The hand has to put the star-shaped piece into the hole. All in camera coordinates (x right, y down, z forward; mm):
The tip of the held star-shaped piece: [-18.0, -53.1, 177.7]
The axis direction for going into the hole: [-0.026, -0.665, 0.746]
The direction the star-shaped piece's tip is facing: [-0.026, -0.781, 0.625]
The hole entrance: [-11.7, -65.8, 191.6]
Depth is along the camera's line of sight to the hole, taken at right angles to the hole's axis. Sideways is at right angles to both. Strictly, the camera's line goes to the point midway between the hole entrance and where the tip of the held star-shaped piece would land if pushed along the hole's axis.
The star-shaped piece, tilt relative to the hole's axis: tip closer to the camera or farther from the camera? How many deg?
10° closer
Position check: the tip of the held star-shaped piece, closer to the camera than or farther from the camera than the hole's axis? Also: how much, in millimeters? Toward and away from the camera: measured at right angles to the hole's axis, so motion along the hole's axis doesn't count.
1.1 mm farther
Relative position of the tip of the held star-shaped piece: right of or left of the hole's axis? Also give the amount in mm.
6.7 mm left
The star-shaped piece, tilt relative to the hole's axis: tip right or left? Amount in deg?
1° left
